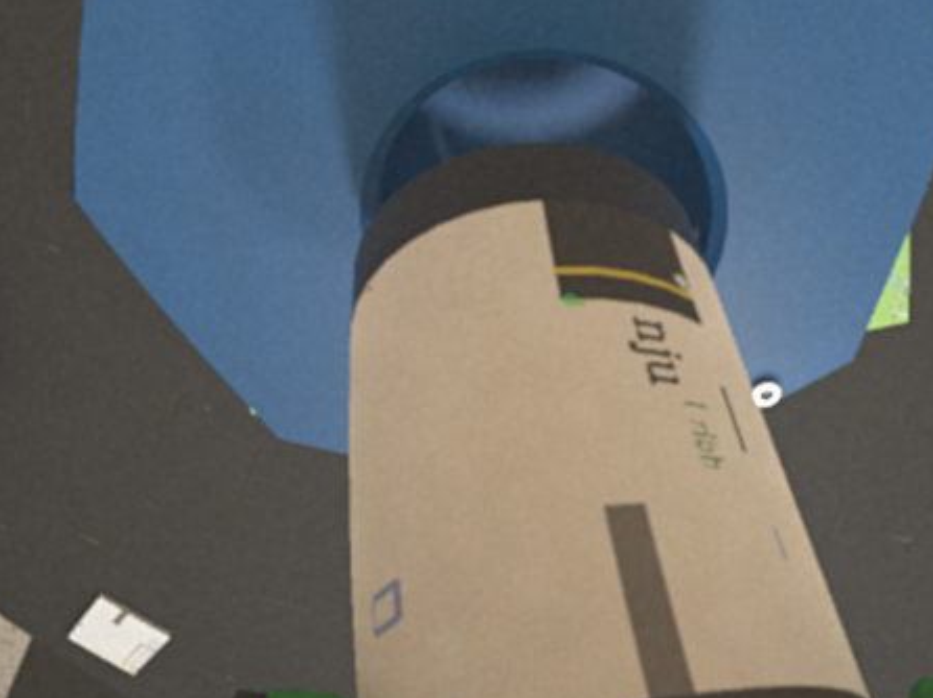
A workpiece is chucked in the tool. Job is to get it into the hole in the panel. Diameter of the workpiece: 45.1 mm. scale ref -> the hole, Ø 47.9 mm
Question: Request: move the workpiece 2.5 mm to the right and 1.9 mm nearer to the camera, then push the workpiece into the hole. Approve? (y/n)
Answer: No. Swing the workpiece's back end 7° to the left and 13° nearer to the camera, pivoting on its leading end. Then make that move, and push it straight in.
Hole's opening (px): (544, 226)
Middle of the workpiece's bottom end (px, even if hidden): (525, 270)
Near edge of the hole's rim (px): (547, 63)
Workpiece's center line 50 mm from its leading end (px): (589, 618)
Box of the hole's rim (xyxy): [374, 63, 714, 364]
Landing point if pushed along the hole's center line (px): (526, 238)
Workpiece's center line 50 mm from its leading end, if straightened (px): (524, 557)
